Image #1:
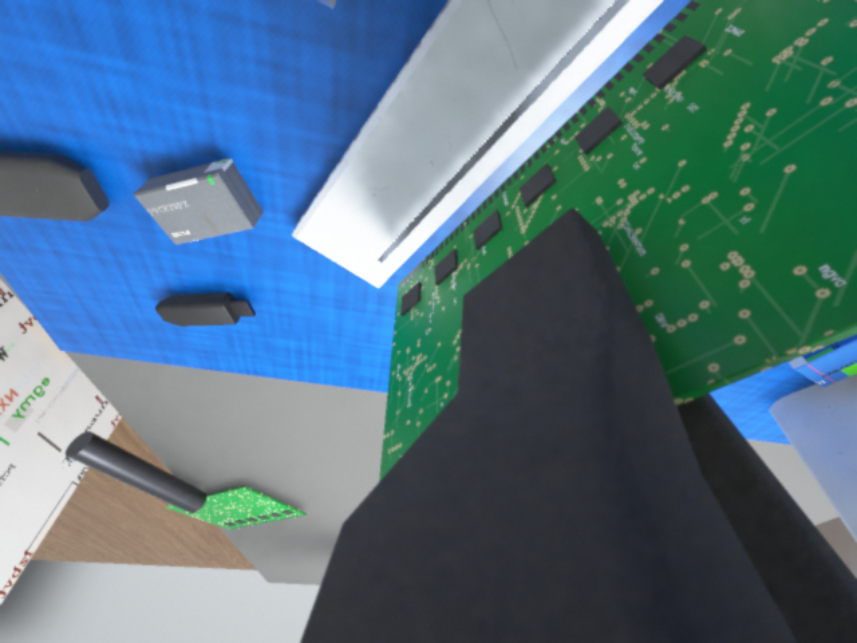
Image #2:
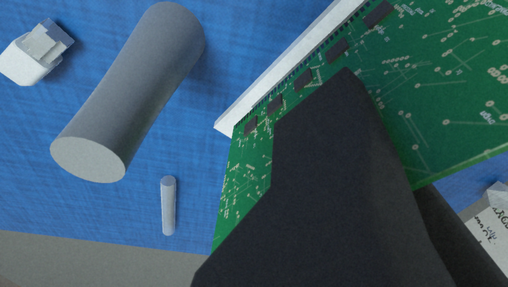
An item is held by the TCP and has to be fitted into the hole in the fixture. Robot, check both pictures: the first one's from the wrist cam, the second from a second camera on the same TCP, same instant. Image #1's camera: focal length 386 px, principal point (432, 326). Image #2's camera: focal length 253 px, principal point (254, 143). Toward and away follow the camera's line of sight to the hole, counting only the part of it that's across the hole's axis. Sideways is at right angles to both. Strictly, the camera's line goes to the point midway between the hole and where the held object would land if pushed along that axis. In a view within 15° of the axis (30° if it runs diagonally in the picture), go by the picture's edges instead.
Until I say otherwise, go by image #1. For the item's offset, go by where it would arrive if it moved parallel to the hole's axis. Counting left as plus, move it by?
7.8 mm
